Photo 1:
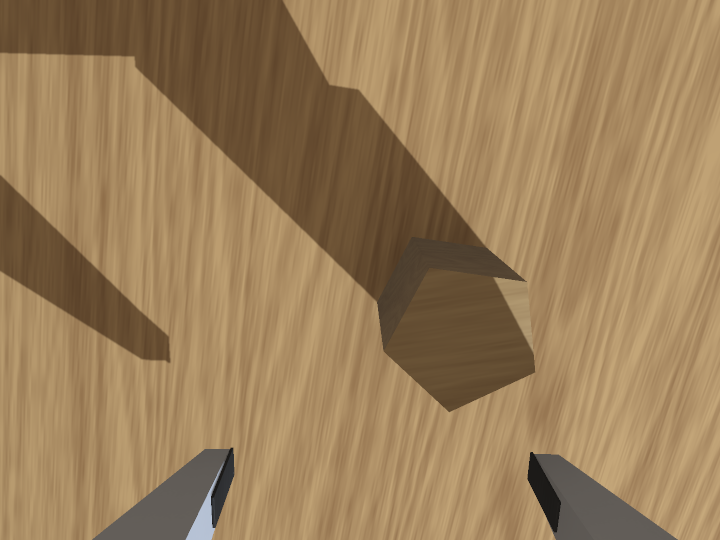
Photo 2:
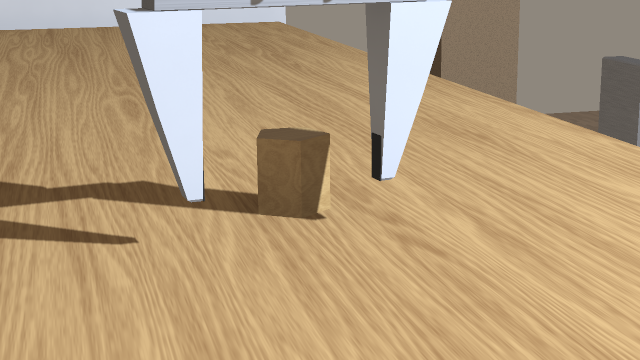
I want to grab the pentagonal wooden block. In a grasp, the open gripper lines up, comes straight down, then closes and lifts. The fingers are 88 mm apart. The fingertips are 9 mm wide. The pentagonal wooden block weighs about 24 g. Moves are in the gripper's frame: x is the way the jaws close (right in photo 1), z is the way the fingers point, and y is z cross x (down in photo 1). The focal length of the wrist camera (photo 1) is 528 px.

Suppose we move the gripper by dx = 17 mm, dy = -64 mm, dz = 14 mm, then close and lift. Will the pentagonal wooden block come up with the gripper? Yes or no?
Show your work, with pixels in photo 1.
Open fingertips: [294, 241] and [591, 247]
Their height above the table: 9 mm
Way in: clear.
The fingers overlap it by 31 mm from their tips.
Width at the pads: 26 mm
Once gripped, the pads press on it about 20° from head-on.
Weight: about 24 g
Center of mass: [450, 312], 16 mm horizontally from the middle of where it's gripped
The pads can hold that.
Answer: Yes

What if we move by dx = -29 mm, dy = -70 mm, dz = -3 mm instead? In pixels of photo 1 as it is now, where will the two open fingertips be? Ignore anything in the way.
[111, 226] and [450, 233]

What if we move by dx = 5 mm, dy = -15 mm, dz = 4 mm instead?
[251, 408] and [545, 413]

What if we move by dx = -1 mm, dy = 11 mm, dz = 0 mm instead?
[231, 493] and [520, 497]
